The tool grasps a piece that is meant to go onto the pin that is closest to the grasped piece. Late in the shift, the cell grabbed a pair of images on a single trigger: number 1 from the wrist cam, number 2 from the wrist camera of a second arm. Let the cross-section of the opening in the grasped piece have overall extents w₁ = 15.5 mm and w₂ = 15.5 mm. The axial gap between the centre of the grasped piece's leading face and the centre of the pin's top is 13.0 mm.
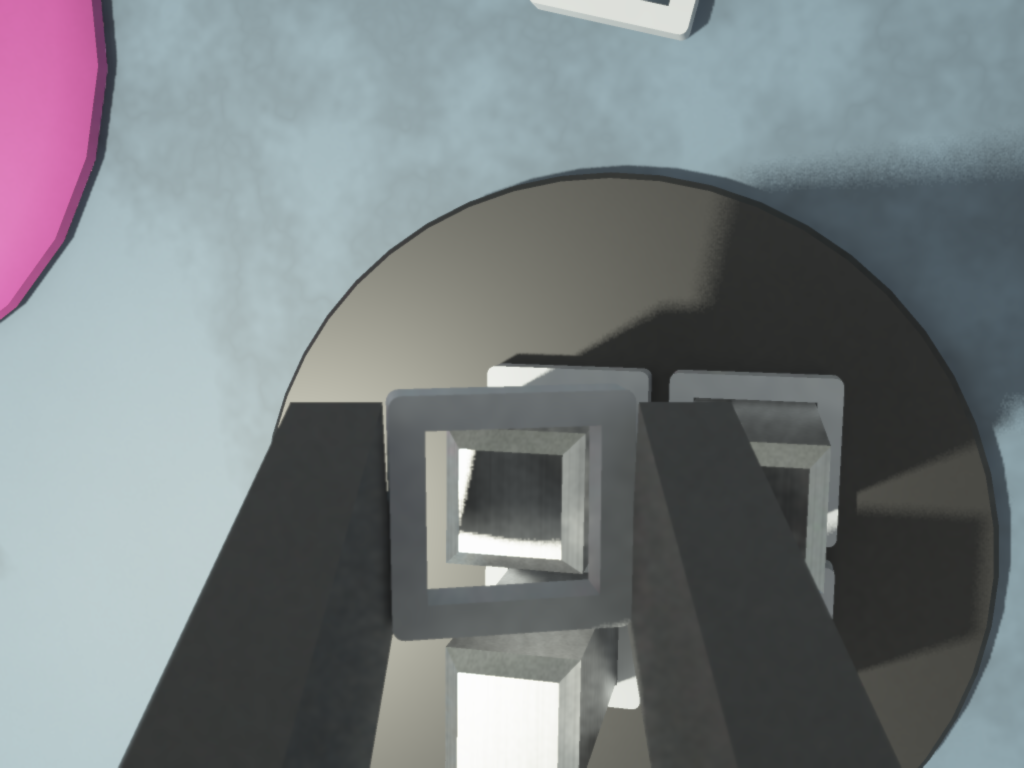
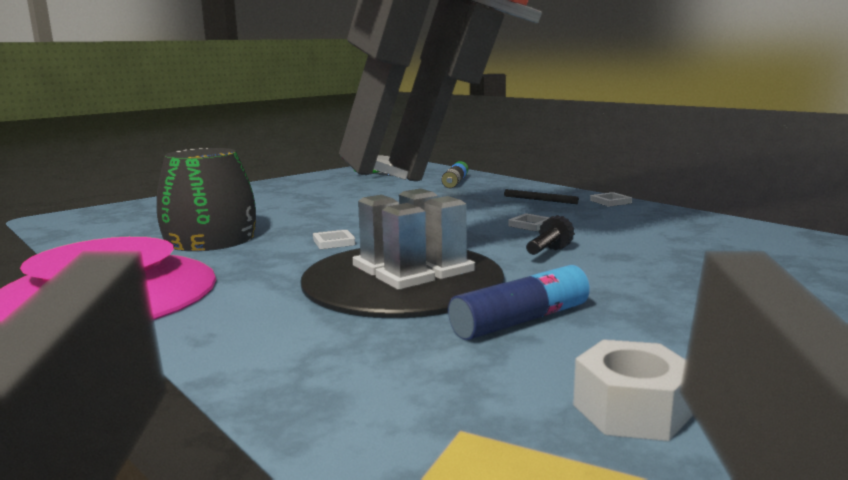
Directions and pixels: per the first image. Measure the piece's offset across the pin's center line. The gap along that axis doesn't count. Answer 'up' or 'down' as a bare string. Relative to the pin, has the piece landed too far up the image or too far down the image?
up

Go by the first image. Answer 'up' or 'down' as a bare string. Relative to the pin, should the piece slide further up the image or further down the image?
down

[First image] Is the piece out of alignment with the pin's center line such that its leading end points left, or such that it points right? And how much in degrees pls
22.9° left

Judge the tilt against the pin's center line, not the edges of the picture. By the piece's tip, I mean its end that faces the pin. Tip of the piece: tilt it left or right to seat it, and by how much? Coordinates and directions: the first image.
Right by 22.9°

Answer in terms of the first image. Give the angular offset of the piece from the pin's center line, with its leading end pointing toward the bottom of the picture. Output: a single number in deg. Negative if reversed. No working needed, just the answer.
-1.4

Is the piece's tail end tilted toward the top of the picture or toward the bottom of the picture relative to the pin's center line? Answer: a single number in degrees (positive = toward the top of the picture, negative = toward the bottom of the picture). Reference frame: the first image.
-1.4

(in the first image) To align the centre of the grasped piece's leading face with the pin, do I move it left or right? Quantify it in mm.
2.8 mm left

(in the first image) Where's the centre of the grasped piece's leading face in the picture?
[506, 502]

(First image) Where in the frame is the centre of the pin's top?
[509, 504]

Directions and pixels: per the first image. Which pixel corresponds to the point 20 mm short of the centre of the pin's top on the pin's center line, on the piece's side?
[456, 556]

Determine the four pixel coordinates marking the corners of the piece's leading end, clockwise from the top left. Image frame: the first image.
[385, 389], [623, 382], [620, 609], [389, 623]

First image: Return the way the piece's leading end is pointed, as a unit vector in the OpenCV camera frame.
[-0.17, -0.14, 0.98]

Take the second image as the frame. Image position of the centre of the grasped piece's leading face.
[378, 170]

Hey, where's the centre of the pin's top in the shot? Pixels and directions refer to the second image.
[377, 197]

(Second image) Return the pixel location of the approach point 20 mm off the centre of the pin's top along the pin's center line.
[376, 158]

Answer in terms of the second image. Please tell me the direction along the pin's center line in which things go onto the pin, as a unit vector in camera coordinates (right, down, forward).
[0.02, 0.96, 0.28]

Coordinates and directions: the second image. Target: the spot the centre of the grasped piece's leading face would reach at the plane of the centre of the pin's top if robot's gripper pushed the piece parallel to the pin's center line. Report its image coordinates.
[379, 195]

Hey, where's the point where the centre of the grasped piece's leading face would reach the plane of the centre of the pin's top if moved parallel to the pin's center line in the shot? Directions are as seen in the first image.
[535, 474]

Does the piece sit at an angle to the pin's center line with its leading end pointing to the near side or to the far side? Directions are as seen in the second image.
near side

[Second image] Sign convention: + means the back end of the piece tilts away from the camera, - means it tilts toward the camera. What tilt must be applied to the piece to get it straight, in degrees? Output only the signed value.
-10.7

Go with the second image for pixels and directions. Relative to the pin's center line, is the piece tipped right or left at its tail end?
right

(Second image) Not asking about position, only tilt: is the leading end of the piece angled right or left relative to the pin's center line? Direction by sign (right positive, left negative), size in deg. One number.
-20.4
